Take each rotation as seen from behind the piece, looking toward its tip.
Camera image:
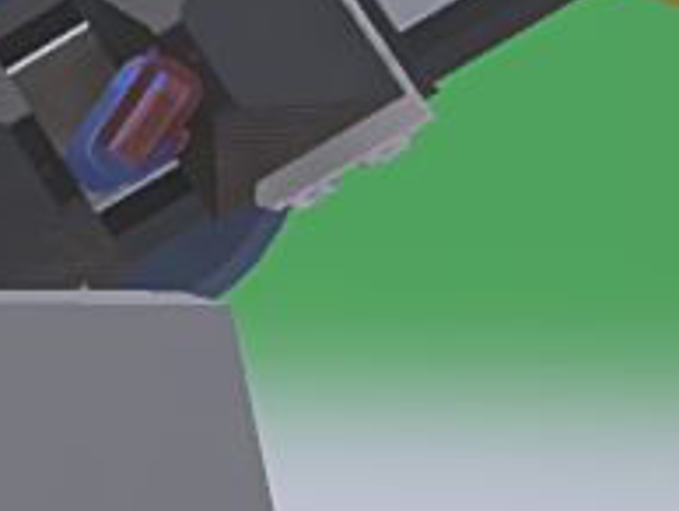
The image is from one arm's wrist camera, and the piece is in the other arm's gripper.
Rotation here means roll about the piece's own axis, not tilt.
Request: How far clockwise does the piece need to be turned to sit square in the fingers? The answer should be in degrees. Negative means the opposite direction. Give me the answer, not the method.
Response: -24
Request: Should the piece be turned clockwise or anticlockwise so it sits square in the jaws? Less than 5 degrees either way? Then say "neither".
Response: anticlockwise
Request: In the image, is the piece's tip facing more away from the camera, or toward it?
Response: toward
